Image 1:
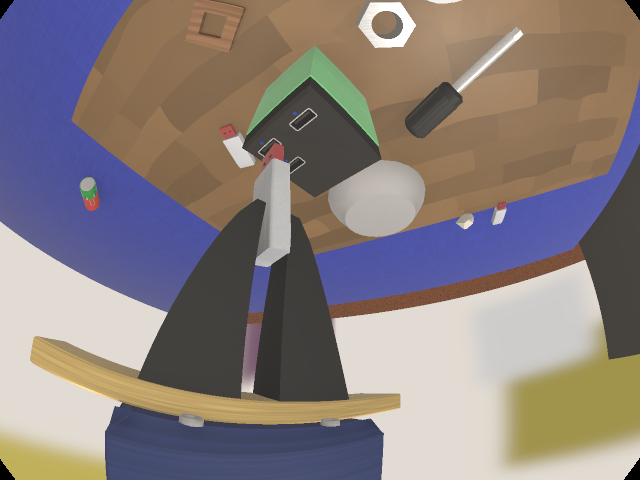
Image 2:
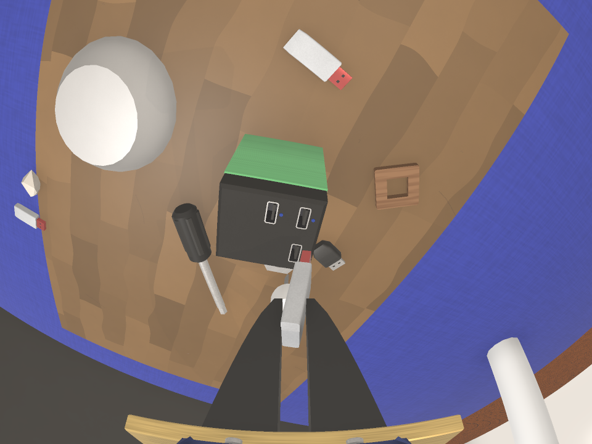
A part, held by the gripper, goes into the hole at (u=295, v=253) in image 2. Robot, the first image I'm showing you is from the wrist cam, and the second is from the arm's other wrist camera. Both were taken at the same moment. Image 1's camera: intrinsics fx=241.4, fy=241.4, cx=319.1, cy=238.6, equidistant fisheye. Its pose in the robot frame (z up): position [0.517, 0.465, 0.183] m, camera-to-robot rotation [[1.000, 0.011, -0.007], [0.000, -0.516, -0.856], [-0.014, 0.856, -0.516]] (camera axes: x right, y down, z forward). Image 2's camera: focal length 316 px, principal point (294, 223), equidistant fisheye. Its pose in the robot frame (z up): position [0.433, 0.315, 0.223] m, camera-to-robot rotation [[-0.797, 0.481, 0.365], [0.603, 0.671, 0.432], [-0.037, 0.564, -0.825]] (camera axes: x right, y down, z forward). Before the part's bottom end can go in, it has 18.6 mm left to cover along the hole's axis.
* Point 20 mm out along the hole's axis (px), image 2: (293, 277)

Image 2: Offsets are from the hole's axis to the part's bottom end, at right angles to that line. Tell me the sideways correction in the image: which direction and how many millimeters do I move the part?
Left, 6 mm
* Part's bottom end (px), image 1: (272, 152)

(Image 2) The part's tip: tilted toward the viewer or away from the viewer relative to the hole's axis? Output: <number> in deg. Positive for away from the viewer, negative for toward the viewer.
1
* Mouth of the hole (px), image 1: (303, 119)
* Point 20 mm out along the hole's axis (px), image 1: (299, 144)
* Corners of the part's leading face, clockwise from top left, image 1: (275, 142), (284, 146), (270, 162), (262, 159)
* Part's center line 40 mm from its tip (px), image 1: (269, 235)

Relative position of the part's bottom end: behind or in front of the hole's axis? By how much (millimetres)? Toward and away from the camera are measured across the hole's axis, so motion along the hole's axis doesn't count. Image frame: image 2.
In front, 12 mm

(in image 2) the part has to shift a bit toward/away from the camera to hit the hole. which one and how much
away, 12 mm

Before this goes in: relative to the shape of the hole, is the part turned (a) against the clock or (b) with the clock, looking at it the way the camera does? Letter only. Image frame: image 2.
a

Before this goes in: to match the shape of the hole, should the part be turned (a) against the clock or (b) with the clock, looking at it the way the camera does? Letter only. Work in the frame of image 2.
b
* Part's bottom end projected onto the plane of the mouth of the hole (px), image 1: (278, 129)

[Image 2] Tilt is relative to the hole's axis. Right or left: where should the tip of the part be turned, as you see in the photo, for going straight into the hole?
left

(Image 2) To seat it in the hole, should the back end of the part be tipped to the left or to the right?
right
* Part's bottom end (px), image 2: (306, 259)
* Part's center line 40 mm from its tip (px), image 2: (293, 319)
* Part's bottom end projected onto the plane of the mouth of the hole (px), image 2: (306, 237)

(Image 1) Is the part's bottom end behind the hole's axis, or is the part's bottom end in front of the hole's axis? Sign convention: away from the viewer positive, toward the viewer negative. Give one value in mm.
8

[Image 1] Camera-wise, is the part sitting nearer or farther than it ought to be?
farther
